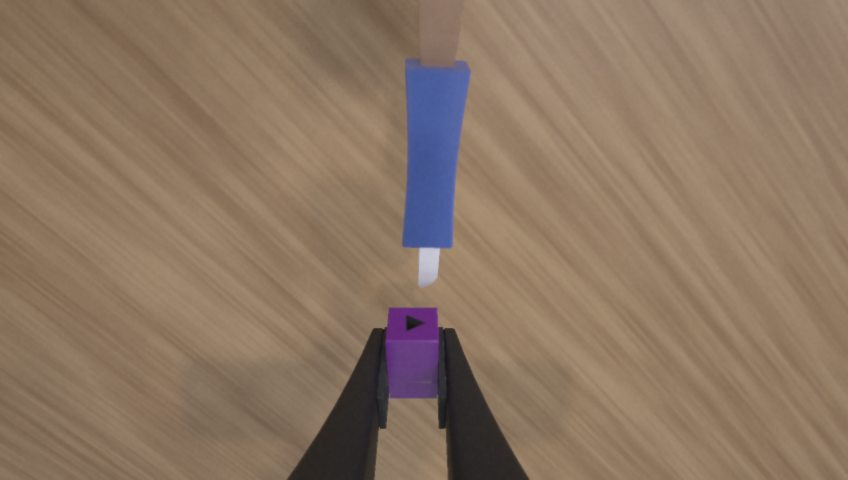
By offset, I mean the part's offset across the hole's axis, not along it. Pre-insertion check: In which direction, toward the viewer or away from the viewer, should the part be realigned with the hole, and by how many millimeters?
Toward the viewer, 2.9 mm
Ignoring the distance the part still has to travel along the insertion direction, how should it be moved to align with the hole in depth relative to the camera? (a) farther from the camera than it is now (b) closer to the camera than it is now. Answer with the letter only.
b
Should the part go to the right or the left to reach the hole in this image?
The left
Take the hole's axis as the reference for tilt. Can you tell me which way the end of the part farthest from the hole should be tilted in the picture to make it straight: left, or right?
Left
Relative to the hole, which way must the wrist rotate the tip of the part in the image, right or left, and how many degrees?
Right, 3 degrees
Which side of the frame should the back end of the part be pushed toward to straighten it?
Left
